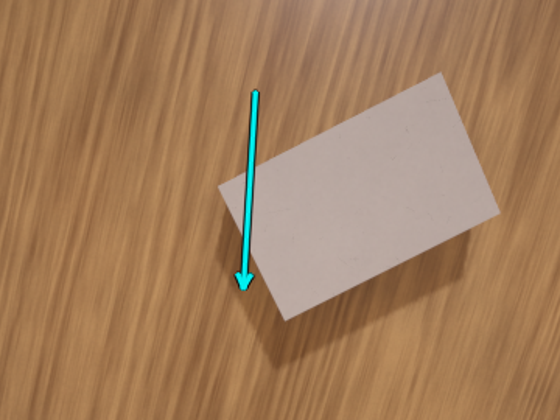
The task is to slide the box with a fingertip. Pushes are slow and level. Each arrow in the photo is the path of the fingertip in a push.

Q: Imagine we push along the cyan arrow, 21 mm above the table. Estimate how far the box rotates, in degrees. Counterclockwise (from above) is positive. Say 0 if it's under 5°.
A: 36

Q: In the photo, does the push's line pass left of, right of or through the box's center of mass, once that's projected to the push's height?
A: Left of it

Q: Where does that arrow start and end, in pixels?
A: From [255, 92] to [243, 287]
